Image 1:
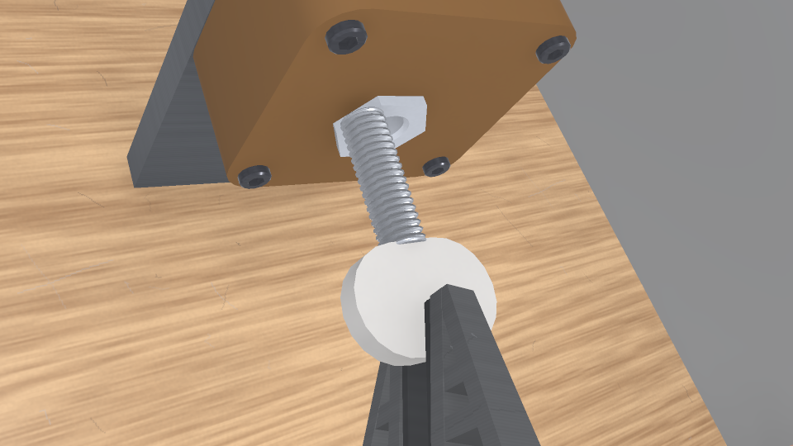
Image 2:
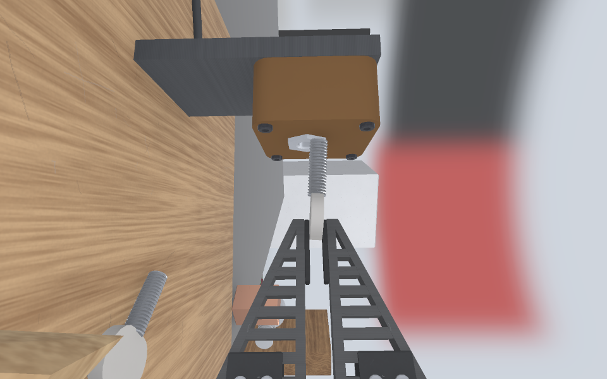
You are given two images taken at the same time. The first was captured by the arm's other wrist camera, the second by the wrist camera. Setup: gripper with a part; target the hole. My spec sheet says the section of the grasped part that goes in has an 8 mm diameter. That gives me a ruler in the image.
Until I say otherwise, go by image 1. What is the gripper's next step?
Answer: Swing the part's rear end 3° to the near side, pivoting on its leading end. Move the part 2.6 mm right and 8.4 mm to the far side. Then slide it straight in.
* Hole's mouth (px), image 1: [382, 131]
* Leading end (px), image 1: [361, 118]
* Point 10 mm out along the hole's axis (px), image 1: [400, 179]
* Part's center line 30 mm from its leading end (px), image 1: [415, 282]
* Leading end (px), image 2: [318, 140]
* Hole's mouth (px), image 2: [307, 145]
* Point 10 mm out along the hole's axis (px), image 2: [307, 166]
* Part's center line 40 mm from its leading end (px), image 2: [315, 234]
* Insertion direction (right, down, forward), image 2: [-0.01, -0.98, 0.18]
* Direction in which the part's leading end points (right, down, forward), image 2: [0.05, -0.98, 0.17]
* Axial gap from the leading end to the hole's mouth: 0.3 mm
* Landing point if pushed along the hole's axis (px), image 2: [318, 140]
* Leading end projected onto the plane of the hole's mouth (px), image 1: [361, 116]

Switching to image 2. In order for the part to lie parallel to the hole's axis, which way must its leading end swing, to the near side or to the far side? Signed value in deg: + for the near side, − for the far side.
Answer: 0
